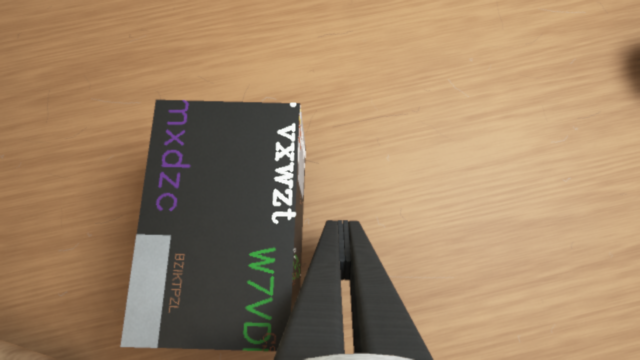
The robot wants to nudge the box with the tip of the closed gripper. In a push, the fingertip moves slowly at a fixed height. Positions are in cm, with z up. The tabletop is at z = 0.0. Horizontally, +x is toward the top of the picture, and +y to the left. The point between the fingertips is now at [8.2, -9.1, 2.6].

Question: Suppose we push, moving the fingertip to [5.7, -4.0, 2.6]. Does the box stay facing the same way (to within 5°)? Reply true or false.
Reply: false
